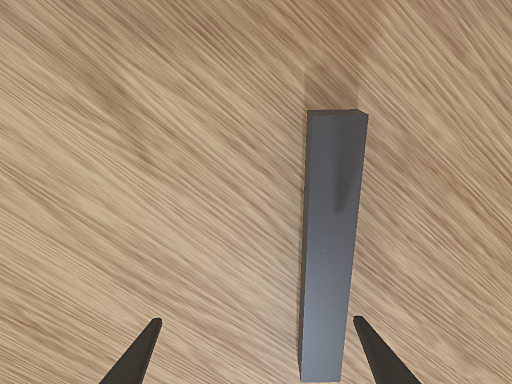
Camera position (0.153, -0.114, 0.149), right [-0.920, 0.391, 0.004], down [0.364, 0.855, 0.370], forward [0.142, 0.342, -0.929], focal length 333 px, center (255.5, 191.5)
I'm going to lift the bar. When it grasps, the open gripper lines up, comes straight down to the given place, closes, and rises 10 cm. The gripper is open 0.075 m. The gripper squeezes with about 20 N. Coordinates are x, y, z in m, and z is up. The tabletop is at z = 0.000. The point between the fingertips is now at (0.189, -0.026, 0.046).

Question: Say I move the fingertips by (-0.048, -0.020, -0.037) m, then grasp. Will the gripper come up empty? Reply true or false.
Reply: false

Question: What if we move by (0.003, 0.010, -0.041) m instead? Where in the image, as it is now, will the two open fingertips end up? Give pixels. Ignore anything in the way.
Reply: (185, 279) and (330, 277)

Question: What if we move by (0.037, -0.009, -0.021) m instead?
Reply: (93, 298) and (257, 296)

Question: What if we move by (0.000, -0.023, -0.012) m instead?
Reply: (142, 257) and (328, 255)

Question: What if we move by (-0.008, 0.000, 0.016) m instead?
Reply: (170, 349) and (388, 346)

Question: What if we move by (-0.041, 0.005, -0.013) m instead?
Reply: (263, 277) and (444, 275)

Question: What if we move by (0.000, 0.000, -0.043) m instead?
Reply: (183, 260) and (330, 258)
